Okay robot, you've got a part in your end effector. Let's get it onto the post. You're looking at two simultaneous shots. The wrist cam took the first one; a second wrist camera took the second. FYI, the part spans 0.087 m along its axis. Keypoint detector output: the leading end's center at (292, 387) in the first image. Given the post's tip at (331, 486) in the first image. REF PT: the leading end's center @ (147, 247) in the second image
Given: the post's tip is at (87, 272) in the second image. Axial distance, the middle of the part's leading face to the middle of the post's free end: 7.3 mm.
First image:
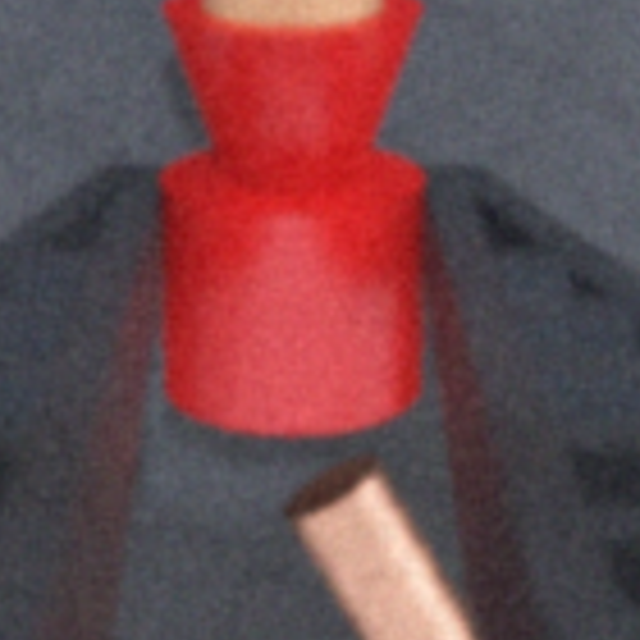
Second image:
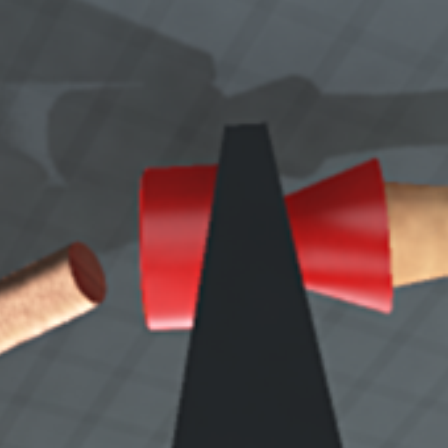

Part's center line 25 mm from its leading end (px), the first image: (292, 23)
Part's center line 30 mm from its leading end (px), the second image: (416, 231)
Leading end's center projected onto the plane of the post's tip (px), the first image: (344, 476)
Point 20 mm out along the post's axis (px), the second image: (239, 197)
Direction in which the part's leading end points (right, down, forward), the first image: [0.00, 0.97, 0.25]
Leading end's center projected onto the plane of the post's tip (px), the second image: (93, 274)
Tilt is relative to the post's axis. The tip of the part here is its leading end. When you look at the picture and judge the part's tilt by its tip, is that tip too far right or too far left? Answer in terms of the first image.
The tip is too far left.
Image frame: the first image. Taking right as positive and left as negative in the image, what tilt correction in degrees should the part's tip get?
28.3°
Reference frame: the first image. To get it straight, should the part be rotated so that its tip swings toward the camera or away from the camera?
Toward the camera
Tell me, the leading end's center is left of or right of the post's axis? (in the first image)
Right
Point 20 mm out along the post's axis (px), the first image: (184, 237)
